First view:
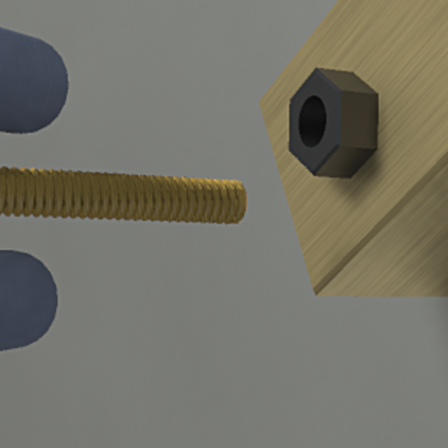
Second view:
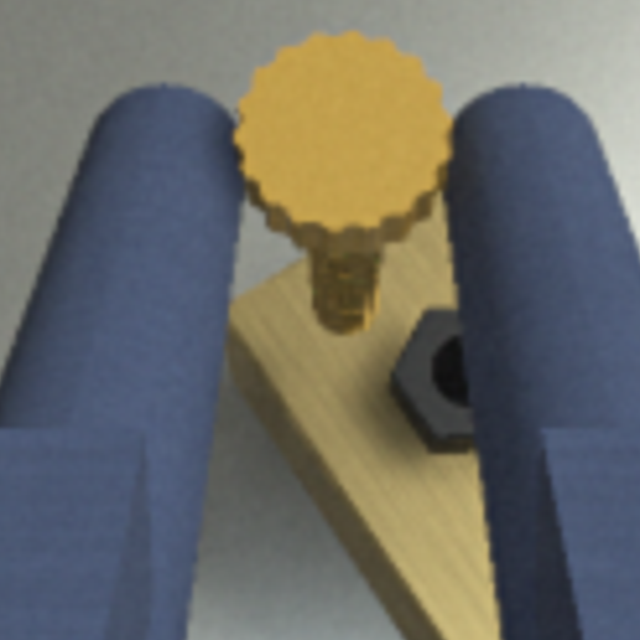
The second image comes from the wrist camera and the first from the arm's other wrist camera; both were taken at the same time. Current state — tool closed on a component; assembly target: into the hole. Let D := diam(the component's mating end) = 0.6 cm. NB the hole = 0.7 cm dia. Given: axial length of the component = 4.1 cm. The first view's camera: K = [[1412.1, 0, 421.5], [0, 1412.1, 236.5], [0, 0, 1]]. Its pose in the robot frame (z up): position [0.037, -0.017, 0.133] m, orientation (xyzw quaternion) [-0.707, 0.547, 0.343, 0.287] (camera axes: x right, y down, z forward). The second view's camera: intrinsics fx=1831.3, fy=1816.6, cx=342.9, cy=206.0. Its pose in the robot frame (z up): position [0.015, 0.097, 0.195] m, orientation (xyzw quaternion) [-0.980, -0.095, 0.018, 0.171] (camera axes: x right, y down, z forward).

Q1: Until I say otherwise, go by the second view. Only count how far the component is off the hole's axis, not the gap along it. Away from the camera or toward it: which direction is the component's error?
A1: Away from the camera.
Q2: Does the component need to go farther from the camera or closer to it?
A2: Closer to the camera, by 2.3 mm.
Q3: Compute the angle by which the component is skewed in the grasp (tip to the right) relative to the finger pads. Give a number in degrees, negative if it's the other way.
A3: 0
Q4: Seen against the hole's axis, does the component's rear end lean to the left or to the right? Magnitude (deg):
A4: 0°
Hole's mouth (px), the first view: (312, 121)
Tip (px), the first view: (236, 202)
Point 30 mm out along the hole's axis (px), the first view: (99, 101)
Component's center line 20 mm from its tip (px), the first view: (93, 195)
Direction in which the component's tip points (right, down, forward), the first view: [0.80, 0.03, 0.60]
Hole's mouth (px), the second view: (468, 370)
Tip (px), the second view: (345, 304)
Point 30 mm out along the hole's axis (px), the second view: (493, 270)
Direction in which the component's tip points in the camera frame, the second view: [0.01, 0.34, 0.94]
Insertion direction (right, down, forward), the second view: [0.00, 0.34, 0.94]
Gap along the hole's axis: 0.86 cm
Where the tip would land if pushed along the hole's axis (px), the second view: (346, 331)
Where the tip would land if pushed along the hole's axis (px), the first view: (293, 205)
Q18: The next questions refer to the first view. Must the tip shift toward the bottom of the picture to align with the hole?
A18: No
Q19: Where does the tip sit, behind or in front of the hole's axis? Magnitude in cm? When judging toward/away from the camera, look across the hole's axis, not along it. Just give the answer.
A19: Behind, 0.33 cm
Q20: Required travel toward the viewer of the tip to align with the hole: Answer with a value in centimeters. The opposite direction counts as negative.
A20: 0.33
